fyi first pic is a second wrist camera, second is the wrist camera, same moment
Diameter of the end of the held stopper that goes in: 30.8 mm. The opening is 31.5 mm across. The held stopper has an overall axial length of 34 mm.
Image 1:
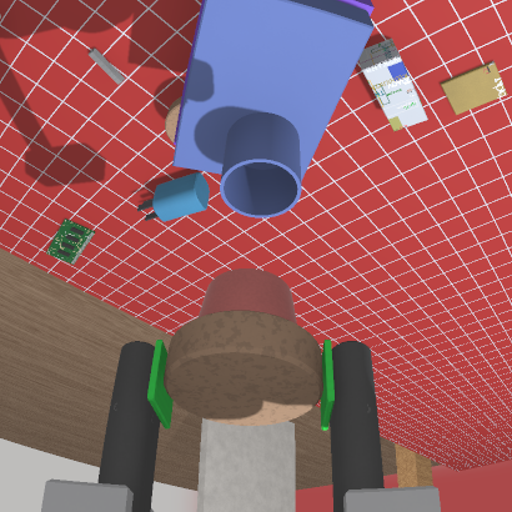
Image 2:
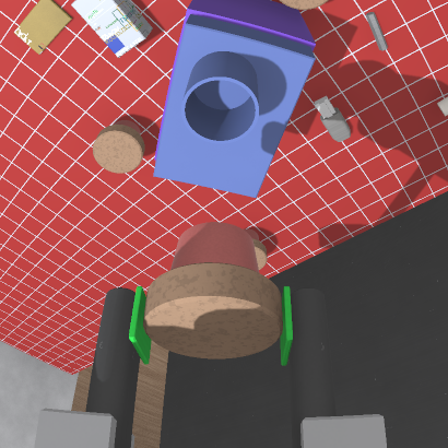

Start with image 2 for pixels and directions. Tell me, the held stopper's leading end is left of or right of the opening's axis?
Right
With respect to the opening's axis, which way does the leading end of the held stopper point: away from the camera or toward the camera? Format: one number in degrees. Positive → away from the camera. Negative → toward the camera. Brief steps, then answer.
Leading end at (215, 246)
30 mm back along its center line: (213, 323)
If it were straight, that would be at (211, 318)
The difference has a component of 5.4 px away from the camera
At about 1.76 px/mm, that's 5.4 / 1.76 = 3.1 mm
Its rear end leans asin(3.1 / 30) = 6° that way, so its leading end points toward the camera
=> -6
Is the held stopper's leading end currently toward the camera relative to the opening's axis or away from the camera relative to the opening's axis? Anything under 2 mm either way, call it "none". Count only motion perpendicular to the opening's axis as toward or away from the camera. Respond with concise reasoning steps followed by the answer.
Image 2: leading end at (215, 246), opening at (220, 111)
Image 1: leading end at (249, 298), opening at (260, 190)
Let g be the gap along the axis, d the offset away from image 2's camera, and s the offset to the right in image 2
s ≈ 2.9 mm
In image 2 it looks 46.4 mm out along the axis: 0.46 g + 0.89 d - 0.01 s = 46.4
In image 1 it looks 33.1 mm out along the axis: 0.68 g - 0.73 d - 0.03 s = 33.1
Solving: g = 67.4 mm, d = 17.3 mm
=> Away
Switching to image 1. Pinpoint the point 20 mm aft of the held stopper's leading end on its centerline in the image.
(245, 352)
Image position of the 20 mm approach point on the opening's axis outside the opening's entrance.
(259, 223)
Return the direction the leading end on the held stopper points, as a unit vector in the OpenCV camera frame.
[0.01, -0.83, 0.55]
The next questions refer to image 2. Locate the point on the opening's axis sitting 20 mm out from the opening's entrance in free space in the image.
(217, 133)
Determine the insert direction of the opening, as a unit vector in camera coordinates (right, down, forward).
[0.00, -0.80, 0.60]
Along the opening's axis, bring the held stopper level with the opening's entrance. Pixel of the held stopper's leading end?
(223, 143)
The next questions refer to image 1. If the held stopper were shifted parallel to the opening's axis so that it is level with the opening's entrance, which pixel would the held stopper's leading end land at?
(256, 159)
